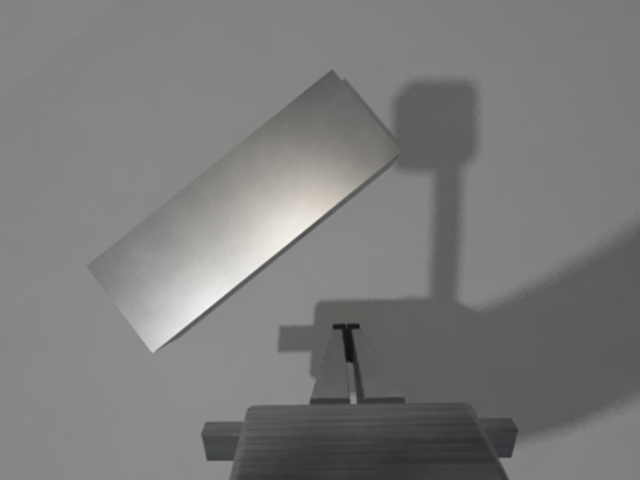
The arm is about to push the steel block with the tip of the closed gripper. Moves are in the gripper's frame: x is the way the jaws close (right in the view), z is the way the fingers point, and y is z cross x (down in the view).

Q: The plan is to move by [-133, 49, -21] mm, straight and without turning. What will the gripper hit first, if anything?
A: Nothing

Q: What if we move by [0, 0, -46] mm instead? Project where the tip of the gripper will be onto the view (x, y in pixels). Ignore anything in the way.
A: [352, 396]
